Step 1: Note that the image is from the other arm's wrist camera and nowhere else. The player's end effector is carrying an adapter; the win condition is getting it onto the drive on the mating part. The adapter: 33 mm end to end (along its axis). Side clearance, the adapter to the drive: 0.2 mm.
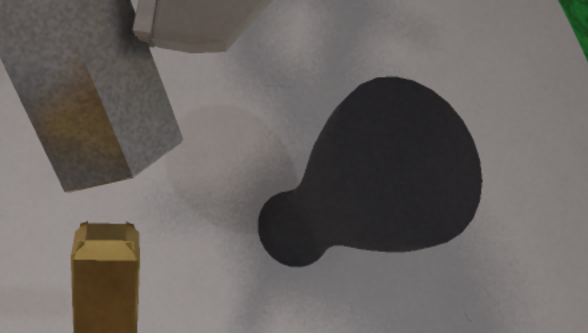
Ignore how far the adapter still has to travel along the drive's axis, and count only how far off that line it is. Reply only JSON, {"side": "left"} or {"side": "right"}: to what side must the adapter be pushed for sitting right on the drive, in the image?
{"side": "left"}
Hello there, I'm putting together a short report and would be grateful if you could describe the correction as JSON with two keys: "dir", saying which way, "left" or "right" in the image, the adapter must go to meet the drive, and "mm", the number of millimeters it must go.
{"dir": "left", "mm": 1.0}
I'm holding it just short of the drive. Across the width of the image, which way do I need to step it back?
To the left.
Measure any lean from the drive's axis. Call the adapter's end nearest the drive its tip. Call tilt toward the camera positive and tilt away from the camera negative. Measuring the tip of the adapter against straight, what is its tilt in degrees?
-2°
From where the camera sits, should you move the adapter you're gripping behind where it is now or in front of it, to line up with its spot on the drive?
In front
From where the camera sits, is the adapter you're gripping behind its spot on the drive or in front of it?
Behind
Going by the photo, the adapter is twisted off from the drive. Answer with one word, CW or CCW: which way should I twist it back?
CW
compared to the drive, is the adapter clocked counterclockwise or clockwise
counterclockwise
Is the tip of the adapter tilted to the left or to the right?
The tip is tilted to the right.
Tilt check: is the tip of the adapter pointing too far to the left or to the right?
right
